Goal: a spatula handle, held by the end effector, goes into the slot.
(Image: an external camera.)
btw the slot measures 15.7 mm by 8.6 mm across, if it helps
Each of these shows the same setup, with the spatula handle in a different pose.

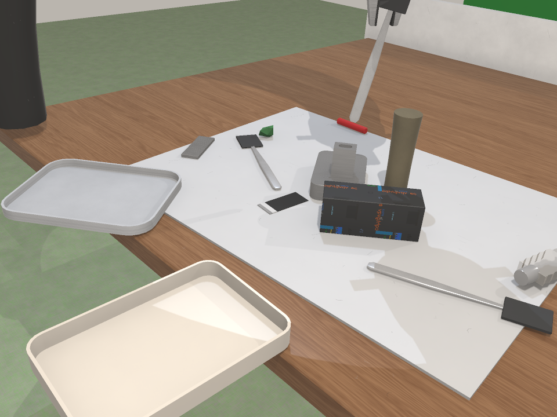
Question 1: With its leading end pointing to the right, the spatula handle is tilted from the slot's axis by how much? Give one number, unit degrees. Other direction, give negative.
-11

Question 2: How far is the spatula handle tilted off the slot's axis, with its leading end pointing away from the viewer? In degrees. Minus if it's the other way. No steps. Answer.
2

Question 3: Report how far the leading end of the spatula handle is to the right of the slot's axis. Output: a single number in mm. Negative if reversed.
5

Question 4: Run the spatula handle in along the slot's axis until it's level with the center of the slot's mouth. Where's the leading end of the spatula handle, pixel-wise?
[350, 146]

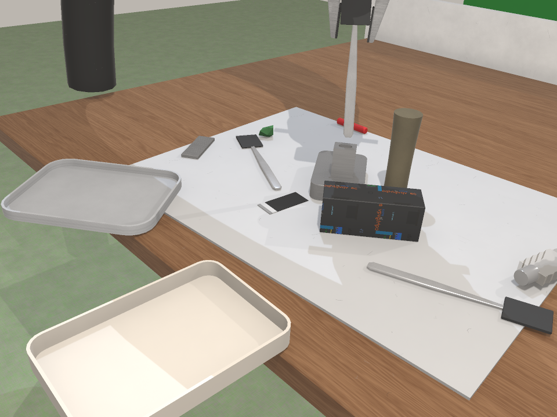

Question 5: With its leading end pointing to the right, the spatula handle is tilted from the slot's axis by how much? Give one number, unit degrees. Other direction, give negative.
3

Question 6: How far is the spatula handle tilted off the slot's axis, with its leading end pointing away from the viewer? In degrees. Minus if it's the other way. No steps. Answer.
0

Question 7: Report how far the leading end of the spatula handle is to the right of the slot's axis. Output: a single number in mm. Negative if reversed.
2

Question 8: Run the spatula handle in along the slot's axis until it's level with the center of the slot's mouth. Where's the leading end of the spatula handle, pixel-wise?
[347, 145]

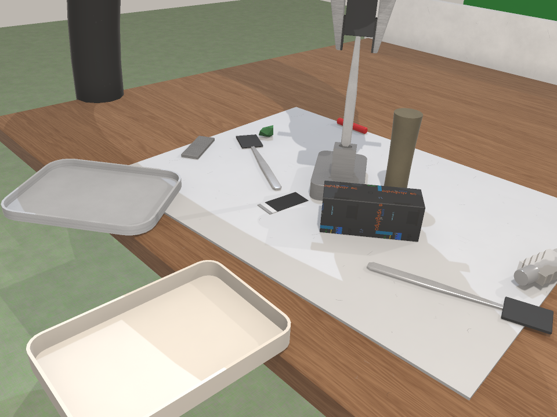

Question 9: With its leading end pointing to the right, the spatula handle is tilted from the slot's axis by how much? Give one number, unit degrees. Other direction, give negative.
0

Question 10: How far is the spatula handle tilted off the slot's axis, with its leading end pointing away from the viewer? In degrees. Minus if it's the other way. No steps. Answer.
0

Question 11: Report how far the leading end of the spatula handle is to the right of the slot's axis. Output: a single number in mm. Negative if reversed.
0

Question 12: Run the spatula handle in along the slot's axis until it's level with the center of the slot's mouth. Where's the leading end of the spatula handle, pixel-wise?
[345, 146]

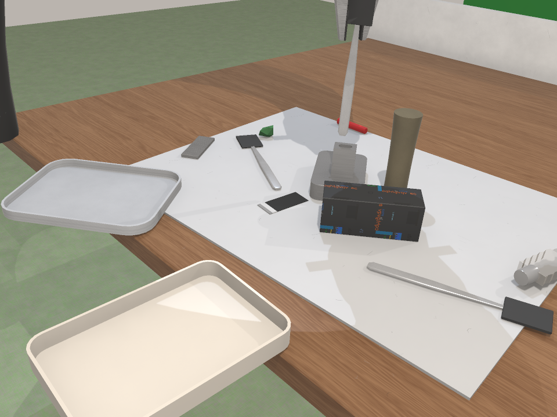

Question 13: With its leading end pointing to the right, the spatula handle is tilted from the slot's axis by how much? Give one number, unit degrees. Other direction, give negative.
-1

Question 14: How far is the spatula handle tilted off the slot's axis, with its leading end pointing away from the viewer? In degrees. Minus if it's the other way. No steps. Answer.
1

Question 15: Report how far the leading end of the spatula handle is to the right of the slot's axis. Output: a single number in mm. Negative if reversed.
-5

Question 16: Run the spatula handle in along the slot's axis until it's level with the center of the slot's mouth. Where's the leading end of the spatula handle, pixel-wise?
[341, 143]

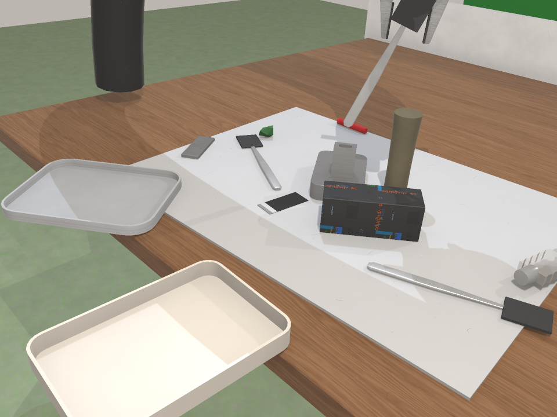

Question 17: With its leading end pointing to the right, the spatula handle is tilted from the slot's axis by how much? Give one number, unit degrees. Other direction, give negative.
-21

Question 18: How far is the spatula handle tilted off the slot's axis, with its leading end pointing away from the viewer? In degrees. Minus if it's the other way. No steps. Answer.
5

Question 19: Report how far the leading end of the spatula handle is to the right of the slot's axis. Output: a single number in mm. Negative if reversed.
-2

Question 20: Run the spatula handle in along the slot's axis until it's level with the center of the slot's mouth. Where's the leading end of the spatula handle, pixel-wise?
[344, 145]

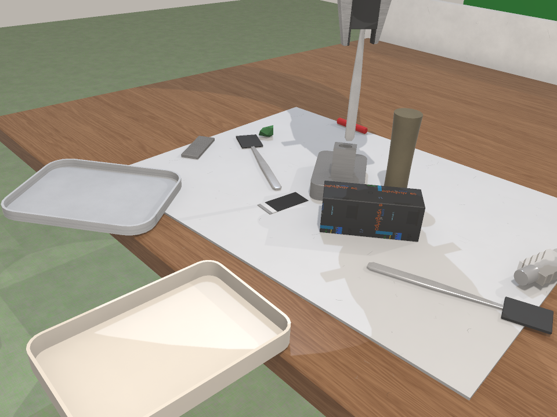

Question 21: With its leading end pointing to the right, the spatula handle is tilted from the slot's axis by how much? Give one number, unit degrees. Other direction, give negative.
0

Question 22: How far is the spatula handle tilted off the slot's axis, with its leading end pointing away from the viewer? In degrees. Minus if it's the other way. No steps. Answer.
0

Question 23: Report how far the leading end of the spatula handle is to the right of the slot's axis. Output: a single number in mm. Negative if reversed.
3

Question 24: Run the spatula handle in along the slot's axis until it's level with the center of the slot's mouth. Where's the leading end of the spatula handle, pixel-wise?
[348, 146]

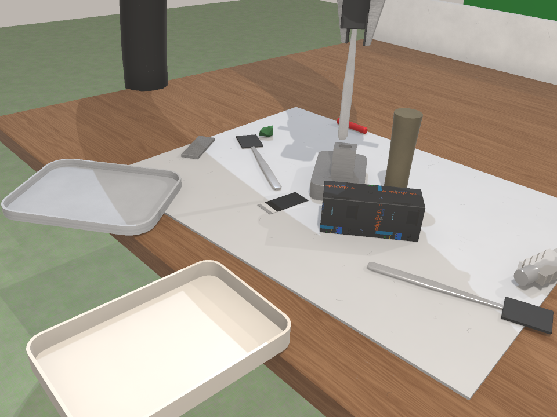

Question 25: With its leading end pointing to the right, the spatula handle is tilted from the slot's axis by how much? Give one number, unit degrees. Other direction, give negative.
0

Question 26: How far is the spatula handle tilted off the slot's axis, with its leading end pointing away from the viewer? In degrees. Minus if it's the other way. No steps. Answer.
0

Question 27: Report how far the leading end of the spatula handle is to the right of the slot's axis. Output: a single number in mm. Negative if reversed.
-5

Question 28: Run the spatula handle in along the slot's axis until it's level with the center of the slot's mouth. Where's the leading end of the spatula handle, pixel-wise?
[341, 144]

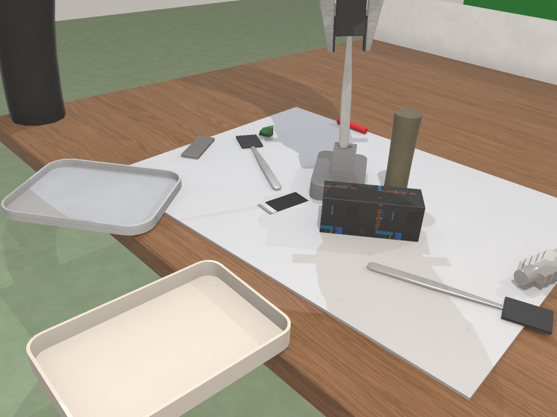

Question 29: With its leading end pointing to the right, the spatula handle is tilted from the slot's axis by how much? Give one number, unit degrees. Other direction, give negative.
3

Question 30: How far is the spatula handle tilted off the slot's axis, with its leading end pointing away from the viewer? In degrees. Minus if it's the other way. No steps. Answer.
0

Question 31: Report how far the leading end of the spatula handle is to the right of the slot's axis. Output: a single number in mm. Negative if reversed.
-2

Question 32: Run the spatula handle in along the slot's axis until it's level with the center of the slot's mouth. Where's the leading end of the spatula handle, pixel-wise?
[343, 148]
